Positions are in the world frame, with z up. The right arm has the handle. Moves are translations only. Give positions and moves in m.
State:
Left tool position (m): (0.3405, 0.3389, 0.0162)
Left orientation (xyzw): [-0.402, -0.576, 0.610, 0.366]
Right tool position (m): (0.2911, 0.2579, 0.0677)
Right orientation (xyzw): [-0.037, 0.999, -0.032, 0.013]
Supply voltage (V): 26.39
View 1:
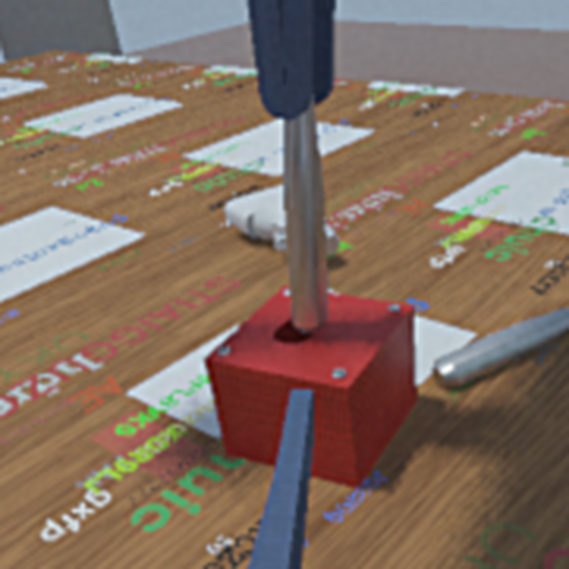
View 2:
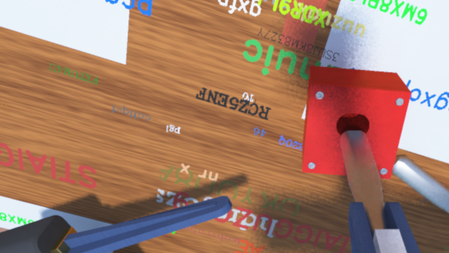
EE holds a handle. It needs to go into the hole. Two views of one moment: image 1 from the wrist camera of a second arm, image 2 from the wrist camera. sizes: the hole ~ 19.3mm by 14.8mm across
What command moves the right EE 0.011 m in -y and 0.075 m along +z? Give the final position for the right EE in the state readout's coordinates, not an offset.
(0.2911, 0.2469, 0.1427)
